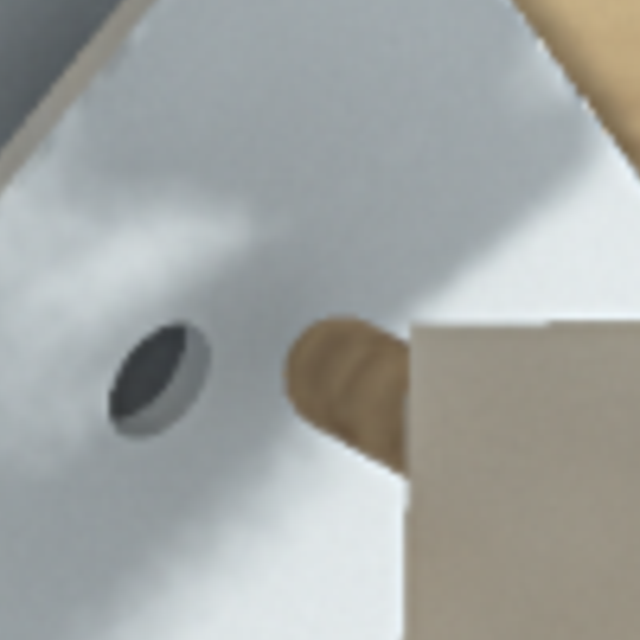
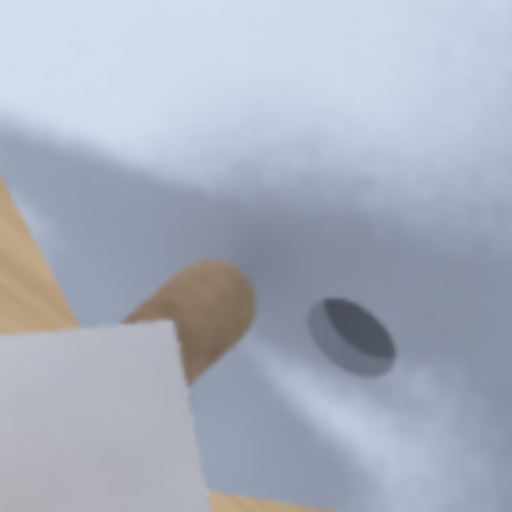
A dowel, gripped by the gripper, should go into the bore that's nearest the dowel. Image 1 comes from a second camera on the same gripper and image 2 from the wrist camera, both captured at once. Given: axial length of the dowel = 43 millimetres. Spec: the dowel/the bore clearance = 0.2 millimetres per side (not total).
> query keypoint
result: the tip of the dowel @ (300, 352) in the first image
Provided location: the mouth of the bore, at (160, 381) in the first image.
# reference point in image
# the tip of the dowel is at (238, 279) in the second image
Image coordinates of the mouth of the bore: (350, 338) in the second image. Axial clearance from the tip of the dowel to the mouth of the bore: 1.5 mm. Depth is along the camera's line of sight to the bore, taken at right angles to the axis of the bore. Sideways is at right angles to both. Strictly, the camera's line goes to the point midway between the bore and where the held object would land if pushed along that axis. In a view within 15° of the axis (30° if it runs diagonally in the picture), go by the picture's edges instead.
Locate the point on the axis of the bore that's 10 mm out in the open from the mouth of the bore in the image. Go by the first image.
(289, 479)
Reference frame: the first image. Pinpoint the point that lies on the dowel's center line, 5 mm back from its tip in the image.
(370, 390)
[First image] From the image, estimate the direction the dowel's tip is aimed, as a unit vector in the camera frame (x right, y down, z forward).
[-0.79, -0.41, 0.47]
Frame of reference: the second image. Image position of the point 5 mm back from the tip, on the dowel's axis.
(189, 323)
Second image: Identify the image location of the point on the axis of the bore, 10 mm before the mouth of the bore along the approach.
(265, 433)
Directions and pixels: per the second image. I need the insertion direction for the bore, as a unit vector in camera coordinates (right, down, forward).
[0.66, -0.65, 0.39]
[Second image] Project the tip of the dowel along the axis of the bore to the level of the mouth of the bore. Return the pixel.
(252, 265)
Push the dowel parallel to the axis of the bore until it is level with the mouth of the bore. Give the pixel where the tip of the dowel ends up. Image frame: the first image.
(281, 338)
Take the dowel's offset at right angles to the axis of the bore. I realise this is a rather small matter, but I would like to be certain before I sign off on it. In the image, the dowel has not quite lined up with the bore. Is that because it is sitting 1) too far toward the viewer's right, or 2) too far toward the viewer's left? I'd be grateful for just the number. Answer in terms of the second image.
2
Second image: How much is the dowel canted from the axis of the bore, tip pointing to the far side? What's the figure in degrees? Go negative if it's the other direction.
-4
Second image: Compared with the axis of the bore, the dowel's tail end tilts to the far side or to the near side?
Far side
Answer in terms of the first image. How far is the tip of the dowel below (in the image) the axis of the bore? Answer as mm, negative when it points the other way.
-5.5
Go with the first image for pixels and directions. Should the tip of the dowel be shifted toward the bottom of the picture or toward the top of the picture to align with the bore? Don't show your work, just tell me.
Down
